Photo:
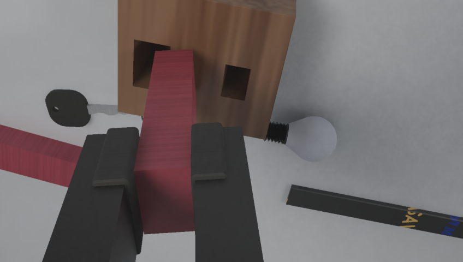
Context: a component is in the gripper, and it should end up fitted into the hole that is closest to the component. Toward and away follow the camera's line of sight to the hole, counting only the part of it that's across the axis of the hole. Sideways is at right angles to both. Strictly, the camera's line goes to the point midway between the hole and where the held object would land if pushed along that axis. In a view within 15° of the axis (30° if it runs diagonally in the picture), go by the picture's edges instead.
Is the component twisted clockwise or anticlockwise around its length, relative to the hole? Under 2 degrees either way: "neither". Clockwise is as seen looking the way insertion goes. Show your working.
Across its leading end, its midline runs from [158, 76] to [194, 74]
Matched to the hole, that would run from [158, 73] to [194, 77]
So it's rolled about 10° anticlockwise
=> Anticlockwise

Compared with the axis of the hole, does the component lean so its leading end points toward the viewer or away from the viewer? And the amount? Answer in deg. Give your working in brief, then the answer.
Leading end at [176, 75]
50 mm back along its center line: [171, 139]
If it were straight, that would be at [145, 150]
The difference has a component of 17.8 px toward the viewer
At about 2.22 px/mm, that's 17.8 / 2.22 = 8.0 mm
Its rear end leans asin(8.0 / 50) = 9° that way, so its leading end points away from the viewer
=> 9 degrees away

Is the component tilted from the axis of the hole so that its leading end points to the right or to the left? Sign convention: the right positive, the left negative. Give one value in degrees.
-7
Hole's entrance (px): [151, 66]
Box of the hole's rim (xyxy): [132, 39, 170, 92]
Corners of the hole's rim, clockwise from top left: [133, 39], [170, 46], [167, 92], [132, 86]
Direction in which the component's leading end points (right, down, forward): [-0.07, -0.53, 0.85]
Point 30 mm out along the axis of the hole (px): [131, 105]
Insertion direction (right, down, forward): [0.12, -0.60, 0.79]
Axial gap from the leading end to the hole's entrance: 3.5 mm
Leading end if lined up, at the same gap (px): [149, 71]
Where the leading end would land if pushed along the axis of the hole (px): [178, 71]
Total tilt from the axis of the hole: 12 degrees
